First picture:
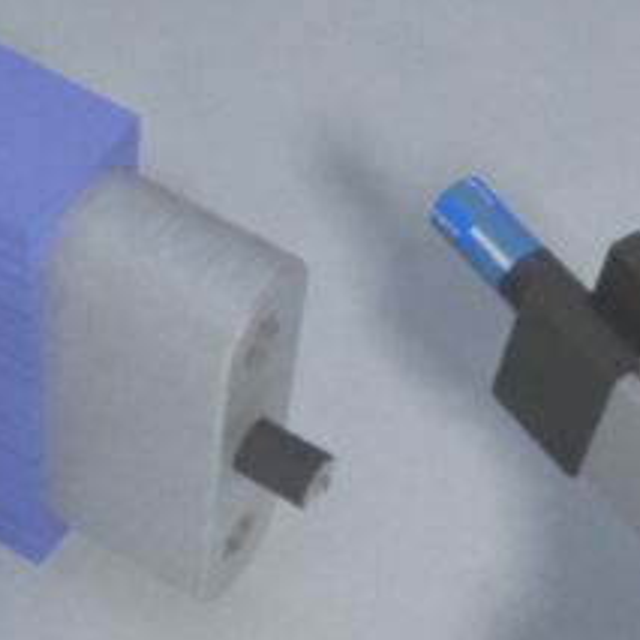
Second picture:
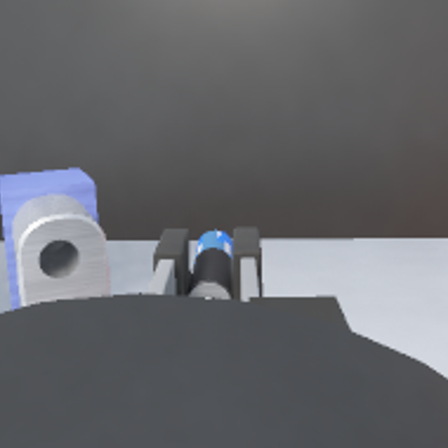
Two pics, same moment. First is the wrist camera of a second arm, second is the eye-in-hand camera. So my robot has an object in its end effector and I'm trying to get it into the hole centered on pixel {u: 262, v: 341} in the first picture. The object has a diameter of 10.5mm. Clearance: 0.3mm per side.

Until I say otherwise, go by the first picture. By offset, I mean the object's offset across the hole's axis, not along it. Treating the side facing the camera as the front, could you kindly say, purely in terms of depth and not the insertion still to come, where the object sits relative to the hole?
Behind it

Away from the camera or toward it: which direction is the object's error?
Away from the camera.

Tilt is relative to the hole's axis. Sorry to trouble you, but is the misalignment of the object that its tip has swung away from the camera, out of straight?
Yes

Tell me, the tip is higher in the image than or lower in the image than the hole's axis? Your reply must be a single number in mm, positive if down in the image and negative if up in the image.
-33.3
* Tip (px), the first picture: [453, 200]
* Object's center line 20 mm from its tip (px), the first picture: [531, 279]
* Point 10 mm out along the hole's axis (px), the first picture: [316, 370]
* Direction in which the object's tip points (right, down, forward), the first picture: [-0.51, -0.74, 0.44]
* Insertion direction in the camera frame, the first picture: [-0.79, -0.51, 0.34]
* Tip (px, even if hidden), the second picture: [215, 247]
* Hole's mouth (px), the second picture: [59, 259]
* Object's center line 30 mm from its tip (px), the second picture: [211, 282]
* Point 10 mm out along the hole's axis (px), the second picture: [63, 268]
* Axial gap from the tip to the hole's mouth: 9.2 mm
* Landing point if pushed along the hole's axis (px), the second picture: [205, 240]
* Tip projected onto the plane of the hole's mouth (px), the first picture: [405, 177]

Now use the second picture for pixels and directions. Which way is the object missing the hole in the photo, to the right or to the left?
It's missing it to the right.

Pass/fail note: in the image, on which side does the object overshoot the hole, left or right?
Right

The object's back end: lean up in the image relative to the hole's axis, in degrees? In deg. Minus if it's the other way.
-1

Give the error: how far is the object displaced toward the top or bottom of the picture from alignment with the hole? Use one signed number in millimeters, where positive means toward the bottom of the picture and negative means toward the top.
-1.4 mm

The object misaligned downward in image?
No
